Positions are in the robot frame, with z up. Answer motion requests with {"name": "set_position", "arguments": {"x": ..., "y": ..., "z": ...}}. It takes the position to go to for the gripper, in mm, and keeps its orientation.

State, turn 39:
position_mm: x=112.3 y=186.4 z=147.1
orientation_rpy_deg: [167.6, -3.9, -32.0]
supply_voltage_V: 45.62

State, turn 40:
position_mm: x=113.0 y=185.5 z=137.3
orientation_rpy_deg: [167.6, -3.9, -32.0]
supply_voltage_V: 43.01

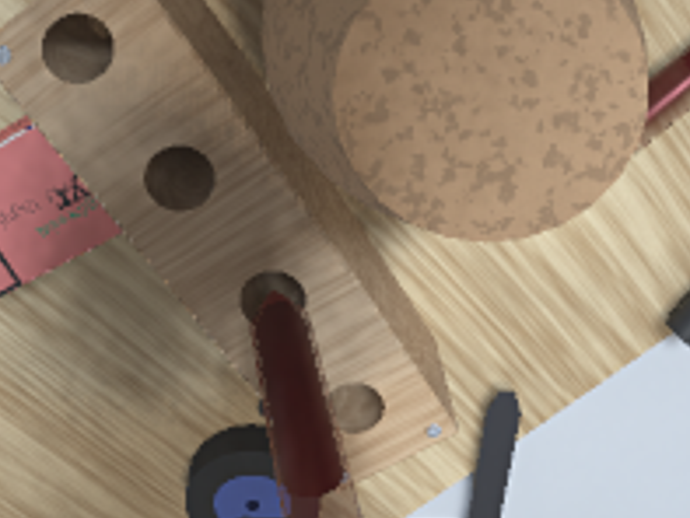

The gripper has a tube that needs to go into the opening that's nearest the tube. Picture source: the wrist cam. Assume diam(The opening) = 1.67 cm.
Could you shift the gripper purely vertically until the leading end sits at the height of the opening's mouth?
{"name": "set_position", "arguments": {"x": 113.0, "y": 185.5, "z": 133.0}}

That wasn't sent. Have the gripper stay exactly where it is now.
{"name": "set_position", "arguments": {"x": 113.0, "y": 185.5, "z": 137.3}}

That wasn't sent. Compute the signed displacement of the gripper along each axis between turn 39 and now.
x=0.7 y=-0.9 z=-9.8
